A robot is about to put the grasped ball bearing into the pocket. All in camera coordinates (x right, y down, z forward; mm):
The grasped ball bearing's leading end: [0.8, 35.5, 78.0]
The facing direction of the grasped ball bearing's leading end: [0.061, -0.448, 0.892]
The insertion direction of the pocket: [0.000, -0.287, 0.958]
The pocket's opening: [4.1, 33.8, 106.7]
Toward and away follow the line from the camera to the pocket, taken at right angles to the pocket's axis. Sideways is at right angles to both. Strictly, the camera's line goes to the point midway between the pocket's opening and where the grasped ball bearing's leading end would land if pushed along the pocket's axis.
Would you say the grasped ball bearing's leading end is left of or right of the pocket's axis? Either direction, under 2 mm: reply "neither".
left
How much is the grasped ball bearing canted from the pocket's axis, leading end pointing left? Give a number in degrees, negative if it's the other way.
-4
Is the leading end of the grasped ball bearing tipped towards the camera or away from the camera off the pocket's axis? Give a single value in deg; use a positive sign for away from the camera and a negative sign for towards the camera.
-10
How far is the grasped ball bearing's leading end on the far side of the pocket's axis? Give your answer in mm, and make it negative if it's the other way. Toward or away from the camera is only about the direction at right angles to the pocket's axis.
-6.7
